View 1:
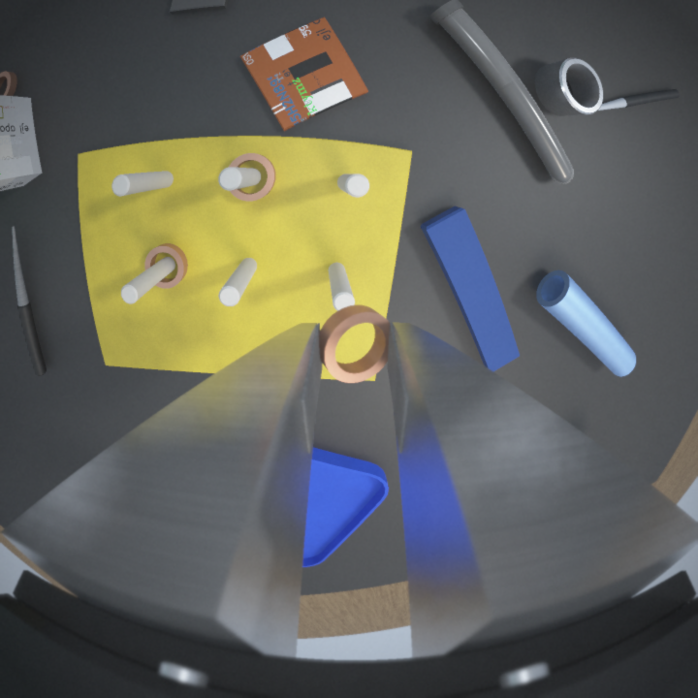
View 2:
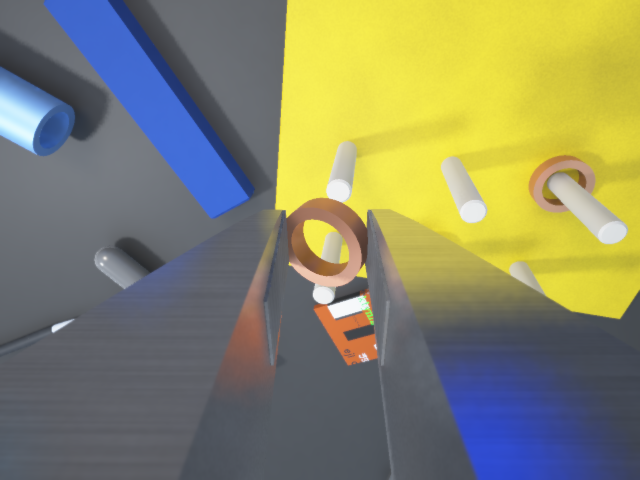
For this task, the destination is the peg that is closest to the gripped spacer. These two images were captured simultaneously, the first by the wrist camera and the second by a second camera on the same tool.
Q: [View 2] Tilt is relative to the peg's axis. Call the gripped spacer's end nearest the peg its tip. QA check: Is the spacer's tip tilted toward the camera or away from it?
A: The tip is tilted 4° toward the camera.
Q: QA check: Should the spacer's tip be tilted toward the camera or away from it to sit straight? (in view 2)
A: The tip should be tilted 4° away from the camera.
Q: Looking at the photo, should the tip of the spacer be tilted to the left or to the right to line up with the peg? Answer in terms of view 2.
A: To the left.
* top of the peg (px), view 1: (343, 302)
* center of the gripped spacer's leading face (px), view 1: (351, 339)
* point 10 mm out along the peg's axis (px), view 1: (346, 313)
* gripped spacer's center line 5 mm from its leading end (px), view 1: (359, 347)
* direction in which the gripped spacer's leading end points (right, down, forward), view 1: [-0.42, -0.44, 0.79]
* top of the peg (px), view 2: (338, 191)
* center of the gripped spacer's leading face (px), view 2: (330, 237)
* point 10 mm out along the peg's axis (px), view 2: (336, 205)
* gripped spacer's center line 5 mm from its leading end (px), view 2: (321, 246)
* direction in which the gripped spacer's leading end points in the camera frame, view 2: [0.45, -0.46, 0.77]
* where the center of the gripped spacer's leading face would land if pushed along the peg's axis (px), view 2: (339, 192)
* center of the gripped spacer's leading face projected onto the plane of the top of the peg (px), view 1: (343, 302)
